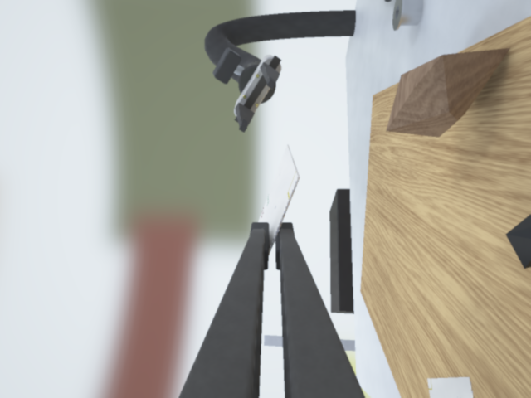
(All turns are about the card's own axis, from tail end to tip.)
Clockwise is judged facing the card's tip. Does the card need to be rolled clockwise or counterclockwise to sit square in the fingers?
Clockwise
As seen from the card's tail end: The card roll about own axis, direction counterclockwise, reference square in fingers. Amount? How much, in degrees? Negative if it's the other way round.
-20
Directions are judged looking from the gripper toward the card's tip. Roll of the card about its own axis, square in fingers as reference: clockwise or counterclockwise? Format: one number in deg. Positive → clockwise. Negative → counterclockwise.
20
